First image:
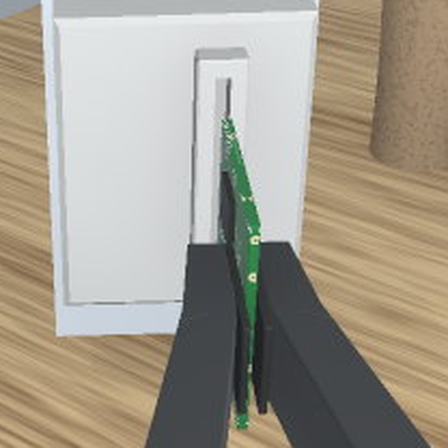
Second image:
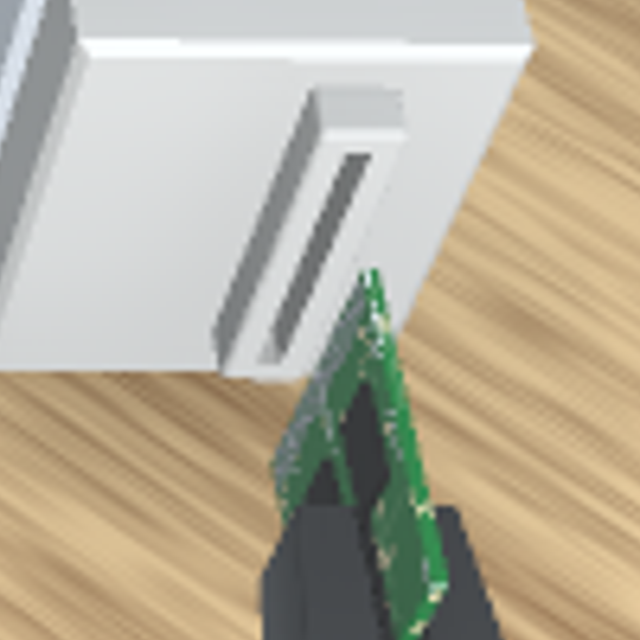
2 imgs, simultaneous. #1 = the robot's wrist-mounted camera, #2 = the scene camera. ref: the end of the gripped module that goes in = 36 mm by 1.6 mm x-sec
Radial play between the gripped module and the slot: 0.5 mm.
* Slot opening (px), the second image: (311, 263)
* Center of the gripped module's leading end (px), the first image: (222, 217)
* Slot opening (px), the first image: (219, 178)
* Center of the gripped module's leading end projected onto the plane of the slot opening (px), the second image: (301, 272)
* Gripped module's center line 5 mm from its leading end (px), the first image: (226, 232)
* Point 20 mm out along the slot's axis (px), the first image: (232, 235)
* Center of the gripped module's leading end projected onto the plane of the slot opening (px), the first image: (215, 186)
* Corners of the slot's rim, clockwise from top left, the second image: (345, 153), (372, 153), (280, 365), (255, 365)
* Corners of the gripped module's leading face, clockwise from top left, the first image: (221, 119), (232, 118), (223, 306), (213, 306)
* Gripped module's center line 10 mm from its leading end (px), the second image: (341, 457)
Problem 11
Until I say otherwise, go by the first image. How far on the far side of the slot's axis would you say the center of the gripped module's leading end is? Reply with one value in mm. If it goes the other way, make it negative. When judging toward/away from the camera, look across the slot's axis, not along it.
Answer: 1.4
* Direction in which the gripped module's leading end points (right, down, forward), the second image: [-0.04, -0.79, 0.61]
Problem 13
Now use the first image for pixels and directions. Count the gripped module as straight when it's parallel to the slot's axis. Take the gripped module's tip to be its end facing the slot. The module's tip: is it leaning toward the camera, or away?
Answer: toward
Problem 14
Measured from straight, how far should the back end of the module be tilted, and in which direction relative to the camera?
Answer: 2°, toward the camera
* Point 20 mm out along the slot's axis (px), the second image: (349, 436)
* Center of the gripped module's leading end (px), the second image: (322, 367)
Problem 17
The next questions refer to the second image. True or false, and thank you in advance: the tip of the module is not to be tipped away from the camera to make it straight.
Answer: False
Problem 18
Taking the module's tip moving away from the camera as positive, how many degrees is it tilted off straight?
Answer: -2°
